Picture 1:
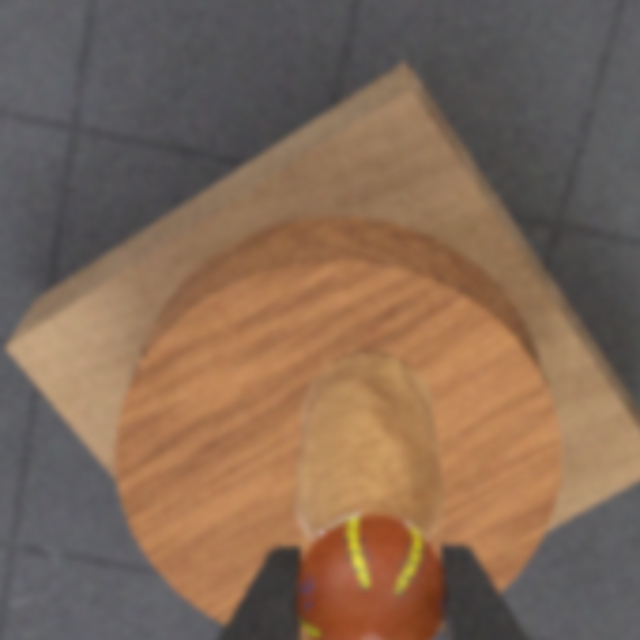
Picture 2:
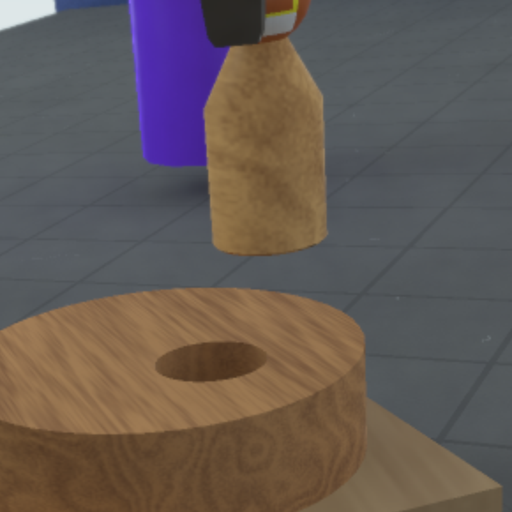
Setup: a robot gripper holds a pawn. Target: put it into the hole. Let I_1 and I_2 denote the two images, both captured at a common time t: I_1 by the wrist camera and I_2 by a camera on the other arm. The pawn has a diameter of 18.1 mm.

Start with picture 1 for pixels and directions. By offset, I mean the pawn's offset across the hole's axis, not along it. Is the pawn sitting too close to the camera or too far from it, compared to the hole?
Too close
